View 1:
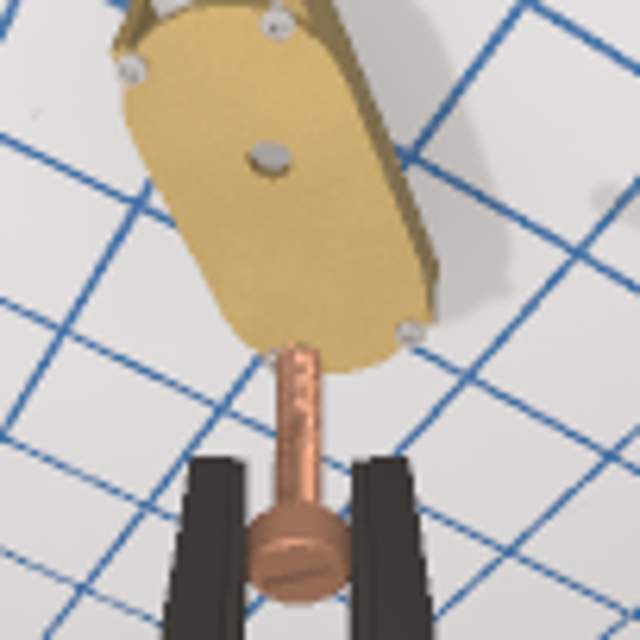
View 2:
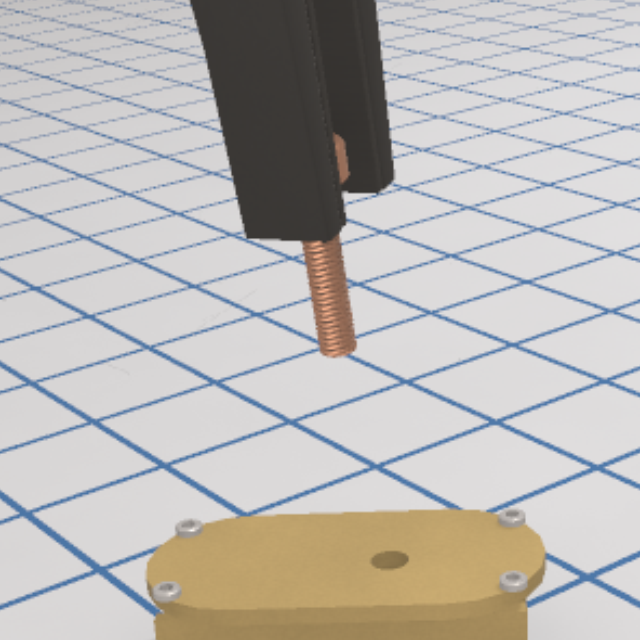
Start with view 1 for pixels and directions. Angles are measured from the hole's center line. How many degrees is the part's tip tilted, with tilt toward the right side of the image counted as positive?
-6°
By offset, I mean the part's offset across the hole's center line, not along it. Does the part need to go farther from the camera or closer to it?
Closer to the camera, by 0.8 mm.
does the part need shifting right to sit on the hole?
no
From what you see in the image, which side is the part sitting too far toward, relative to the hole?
The right
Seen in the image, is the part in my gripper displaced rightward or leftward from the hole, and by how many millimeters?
Rightward, 8.6 mm
